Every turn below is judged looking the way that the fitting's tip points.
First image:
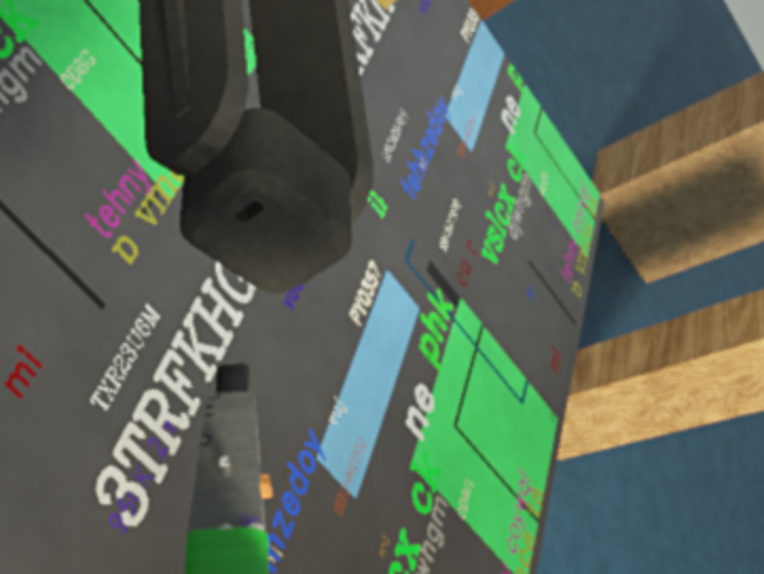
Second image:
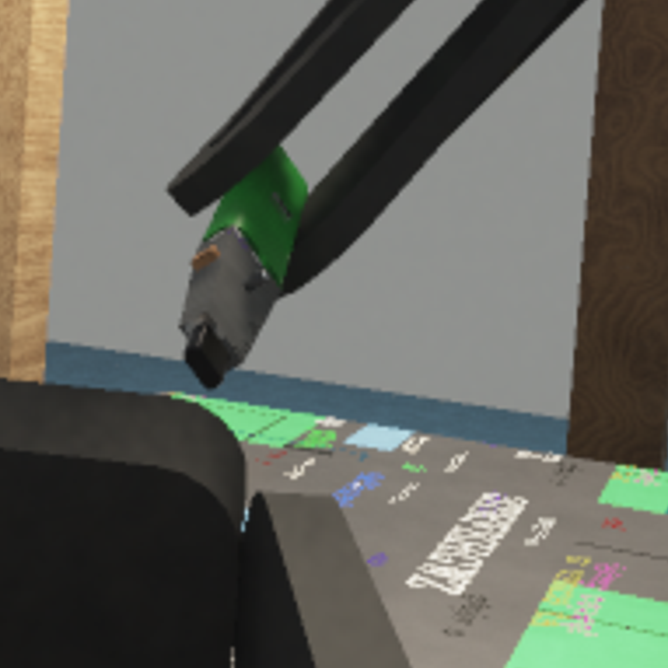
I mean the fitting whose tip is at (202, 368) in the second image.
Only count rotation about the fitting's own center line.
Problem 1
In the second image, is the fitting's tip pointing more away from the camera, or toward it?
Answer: Toward
